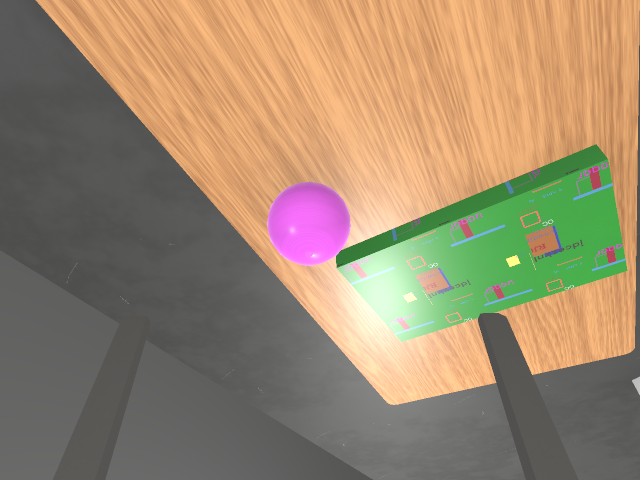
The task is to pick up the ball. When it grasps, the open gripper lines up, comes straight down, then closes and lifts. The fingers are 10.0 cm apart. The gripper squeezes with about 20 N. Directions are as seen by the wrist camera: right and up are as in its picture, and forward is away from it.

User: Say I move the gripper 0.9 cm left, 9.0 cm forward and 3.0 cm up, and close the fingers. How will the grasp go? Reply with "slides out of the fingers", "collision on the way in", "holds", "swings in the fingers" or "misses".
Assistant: holds
